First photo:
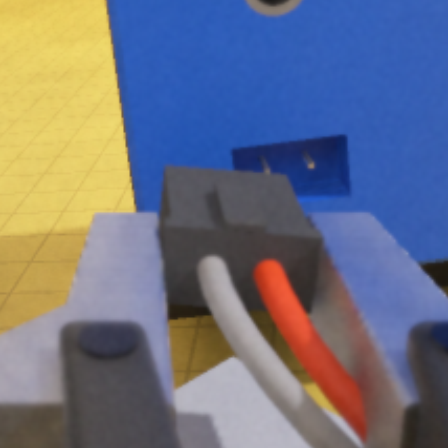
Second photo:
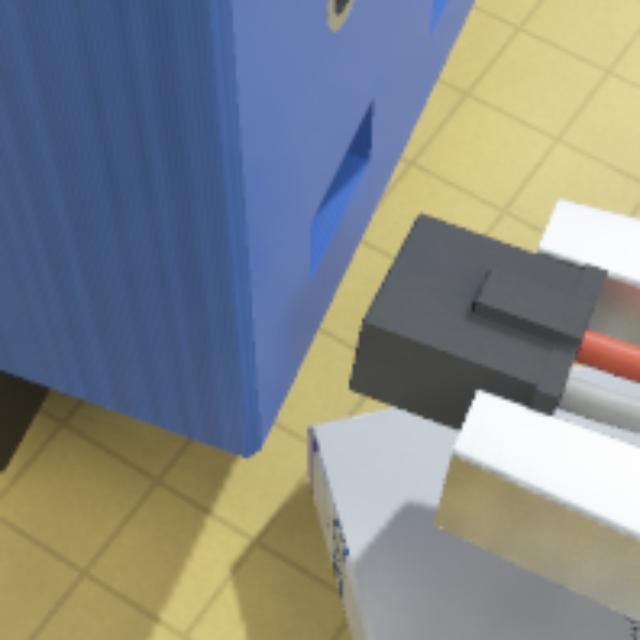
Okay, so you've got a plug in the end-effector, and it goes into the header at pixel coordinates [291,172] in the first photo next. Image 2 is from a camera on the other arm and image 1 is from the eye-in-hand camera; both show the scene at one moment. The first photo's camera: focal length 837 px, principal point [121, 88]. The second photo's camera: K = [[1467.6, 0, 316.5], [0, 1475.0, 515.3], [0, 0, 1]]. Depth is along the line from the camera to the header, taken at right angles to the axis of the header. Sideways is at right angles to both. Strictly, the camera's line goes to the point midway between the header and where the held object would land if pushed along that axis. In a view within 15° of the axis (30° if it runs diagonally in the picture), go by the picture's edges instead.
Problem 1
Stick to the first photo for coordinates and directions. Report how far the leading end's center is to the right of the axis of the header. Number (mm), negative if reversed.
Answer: -9.7

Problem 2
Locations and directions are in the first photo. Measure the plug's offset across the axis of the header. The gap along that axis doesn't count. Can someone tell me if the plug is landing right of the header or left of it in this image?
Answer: It's landing left of it.

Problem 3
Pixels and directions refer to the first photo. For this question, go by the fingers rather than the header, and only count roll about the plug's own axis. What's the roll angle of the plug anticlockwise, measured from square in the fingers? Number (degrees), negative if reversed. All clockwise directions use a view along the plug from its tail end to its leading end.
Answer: -5

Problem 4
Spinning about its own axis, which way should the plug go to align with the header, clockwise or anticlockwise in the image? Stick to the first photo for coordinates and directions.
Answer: It should go anticlockwise.

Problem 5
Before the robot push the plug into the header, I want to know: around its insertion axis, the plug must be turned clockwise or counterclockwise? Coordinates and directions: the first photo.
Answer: Counterclockwise

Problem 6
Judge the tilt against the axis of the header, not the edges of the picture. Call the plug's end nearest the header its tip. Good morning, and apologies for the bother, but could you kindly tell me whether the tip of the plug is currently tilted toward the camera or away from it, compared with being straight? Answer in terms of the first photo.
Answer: Toward
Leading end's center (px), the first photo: [220, 200]
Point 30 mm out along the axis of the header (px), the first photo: [349, 279]
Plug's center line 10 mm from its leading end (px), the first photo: [230, 237]
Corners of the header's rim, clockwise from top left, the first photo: [231, 148], [346, 133], [351, 196], [237, 210]
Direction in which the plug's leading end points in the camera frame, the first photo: [0.00, -0.29, 0.96]
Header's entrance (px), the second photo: [341, 190]
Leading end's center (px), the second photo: [383, 299]
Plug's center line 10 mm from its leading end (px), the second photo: [490, 338]
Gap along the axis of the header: 8.0 mm
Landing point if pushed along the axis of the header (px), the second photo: [299, 271]
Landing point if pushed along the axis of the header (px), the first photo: [214, 177]

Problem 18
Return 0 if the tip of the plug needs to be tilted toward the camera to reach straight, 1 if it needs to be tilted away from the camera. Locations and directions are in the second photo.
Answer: 1

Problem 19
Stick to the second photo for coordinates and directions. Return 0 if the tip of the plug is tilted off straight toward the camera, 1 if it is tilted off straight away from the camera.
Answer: 0

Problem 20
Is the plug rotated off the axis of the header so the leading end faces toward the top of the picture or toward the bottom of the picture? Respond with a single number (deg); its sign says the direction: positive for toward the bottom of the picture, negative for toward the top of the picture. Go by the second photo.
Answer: -1
